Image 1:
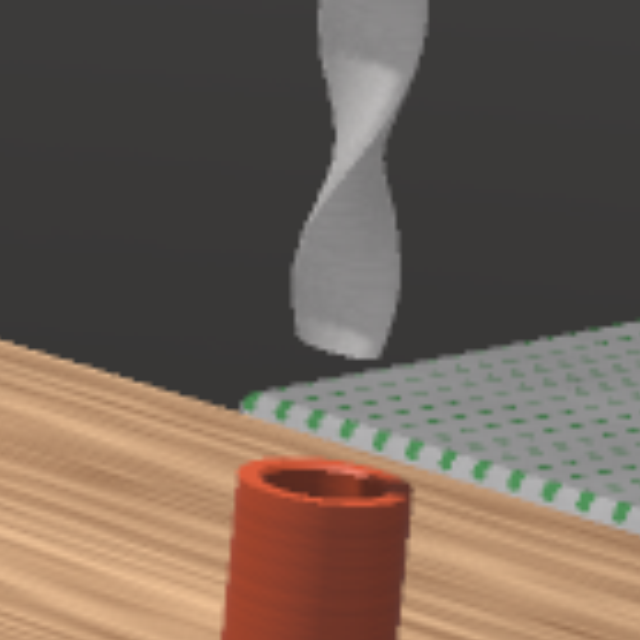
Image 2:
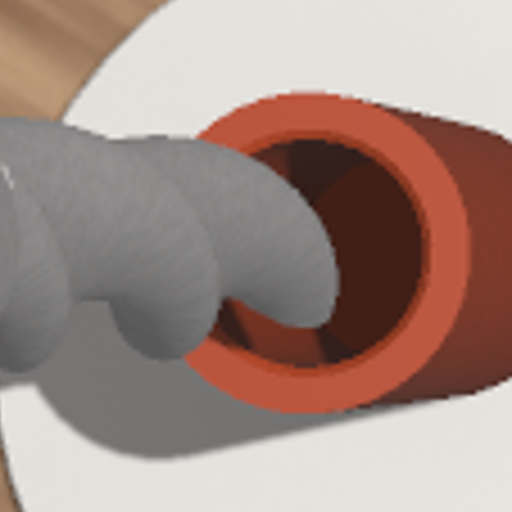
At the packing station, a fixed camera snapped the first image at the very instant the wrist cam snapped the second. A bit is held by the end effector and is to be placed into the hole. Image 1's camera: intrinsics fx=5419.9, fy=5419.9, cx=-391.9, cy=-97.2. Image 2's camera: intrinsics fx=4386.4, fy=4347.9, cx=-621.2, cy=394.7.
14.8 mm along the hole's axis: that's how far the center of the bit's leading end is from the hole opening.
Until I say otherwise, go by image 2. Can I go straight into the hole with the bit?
Yes. It's lined up and straight, so push it straight in.
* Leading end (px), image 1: (338, 347)
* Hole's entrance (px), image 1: (325, 481)
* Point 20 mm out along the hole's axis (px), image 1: (343, 299)
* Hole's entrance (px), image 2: (304, 253)
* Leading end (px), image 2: (251, 250)
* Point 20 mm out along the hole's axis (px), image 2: (230, 249)
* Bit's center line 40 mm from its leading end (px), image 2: (68, 246)
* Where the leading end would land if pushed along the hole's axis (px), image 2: (305, 253)
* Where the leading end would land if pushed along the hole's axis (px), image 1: (325, 481)
